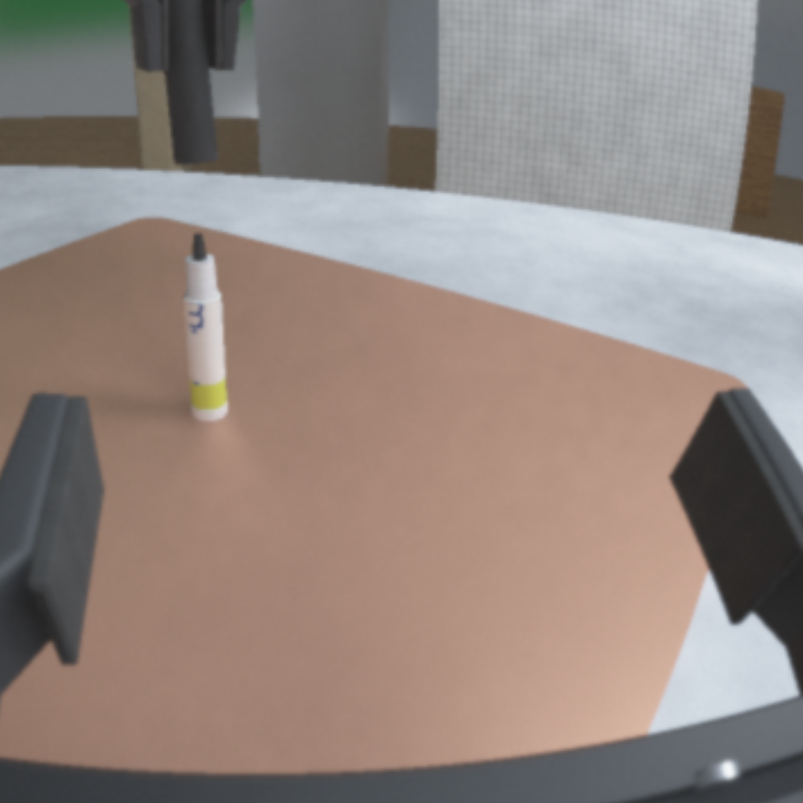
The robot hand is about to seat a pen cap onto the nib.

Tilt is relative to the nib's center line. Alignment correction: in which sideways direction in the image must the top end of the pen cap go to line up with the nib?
Right
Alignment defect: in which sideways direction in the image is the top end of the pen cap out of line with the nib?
Left
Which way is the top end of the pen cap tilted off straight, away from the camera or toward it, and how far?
Away from the camera, 8.3 degrees
